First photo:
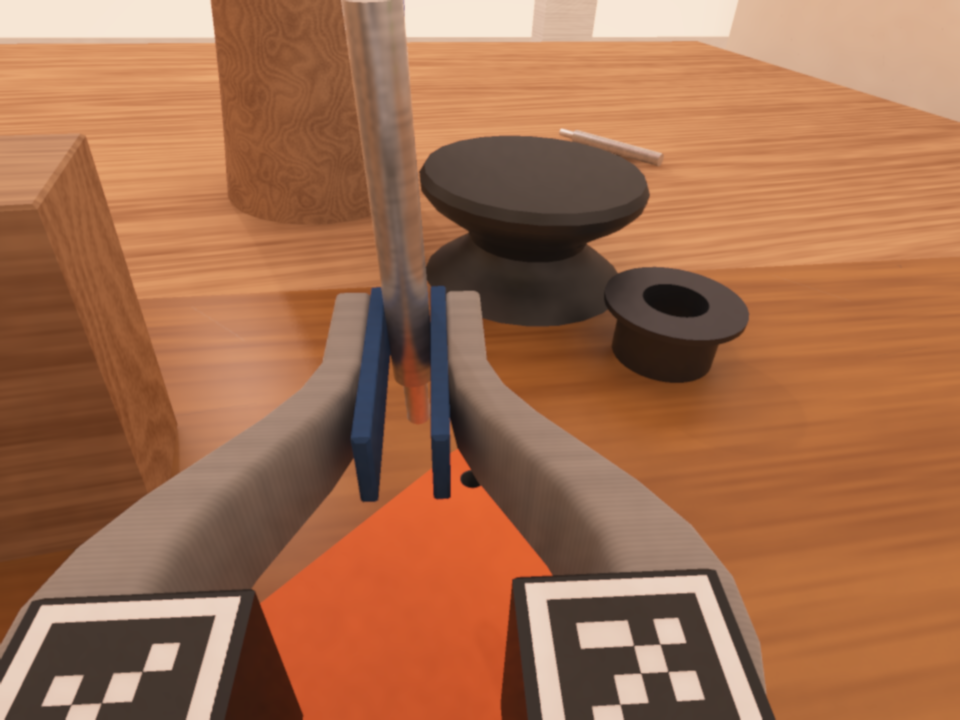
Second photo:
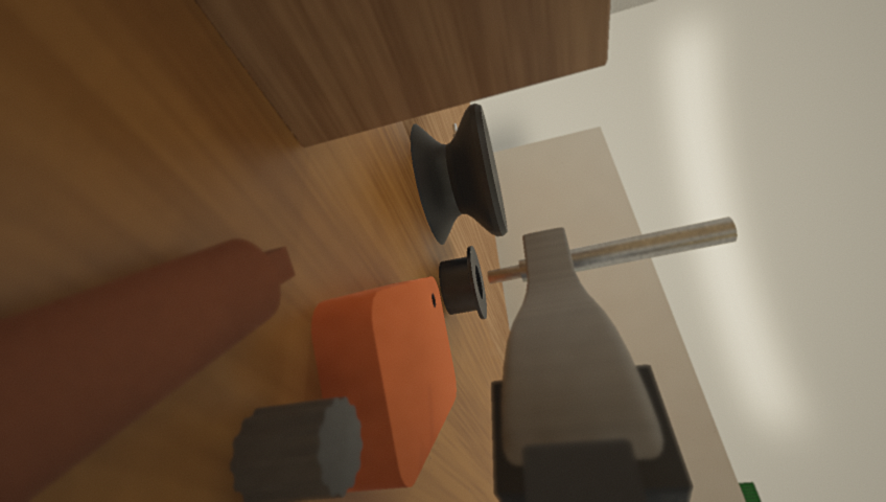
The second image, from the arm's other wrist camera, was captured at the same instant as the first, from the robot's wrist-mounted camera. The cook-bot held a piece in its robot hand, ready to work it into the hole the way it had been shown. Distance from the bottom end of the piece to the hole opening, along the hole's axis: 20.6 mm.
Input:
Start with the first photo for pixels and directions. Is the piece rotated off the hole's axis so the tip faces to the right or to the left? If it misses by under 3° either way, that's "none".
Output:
Right
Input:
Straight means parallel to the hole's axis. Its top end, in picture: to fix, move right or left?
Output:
right
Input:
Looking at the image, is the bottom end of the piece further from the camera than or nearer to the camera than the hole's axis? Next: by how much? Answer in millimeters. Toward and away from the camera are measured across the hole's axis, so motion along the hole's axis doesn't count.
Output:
Nearer, 5 mm
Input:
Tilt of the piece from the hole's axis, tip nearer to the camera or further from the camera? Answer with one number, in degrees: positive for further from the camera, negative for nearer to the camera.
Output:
+3
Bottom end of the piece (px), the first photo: (418, 416)
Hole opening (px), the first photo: (472, 478)
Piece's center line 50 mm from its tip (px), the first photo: (386, 124)
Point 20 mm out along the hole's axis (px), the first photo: (477, 402)
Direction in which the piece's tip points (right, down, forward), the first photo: [0.02, 0.77, 0.64]
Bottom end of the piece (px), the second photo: (488, 277)
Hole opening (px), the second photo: (433, 300)
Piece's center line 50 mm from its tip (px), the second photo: (672, 241)
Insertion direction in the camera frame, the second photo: [-0.96, 0.19, 0.20]
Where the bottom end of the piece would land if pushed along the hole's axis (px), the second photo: (423, 289)
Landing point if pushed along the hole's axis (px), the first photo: (419, 496)
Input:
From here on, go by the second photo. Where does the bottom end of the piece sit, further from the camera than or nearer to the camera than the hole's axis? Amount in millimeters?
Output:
Nearer, 11 mm
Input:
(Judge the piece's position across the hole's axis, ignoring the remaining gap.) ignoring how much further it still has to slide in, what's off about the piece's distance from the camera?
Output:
it's too close
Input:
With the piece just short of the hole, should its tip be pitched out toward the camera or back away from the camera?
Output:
Out toward the camera
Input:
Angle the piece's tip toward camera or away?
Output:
toward
